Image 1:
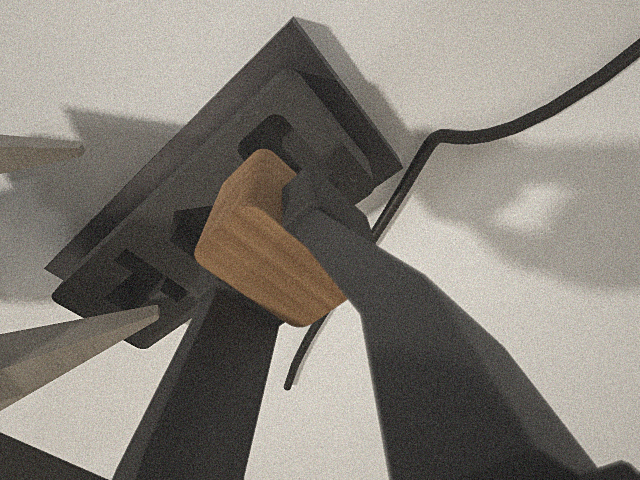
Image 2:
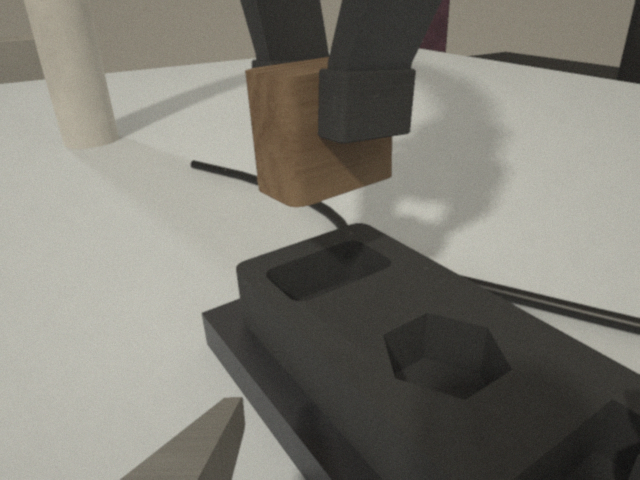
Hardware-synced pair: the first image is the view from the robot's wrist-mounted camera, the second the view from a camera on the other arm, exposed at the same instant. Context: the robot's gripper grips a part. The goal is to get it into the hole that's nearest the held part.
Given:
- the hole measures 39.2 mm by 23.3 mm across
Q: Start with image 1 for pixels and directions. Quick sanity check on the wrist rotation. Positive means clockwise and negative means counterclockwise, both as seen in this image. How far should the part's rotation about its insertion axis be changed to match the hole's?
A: 3°
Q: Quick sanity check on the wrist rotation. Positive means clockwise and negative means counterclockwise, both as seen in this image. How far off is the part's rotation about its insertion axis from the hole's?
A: -3°
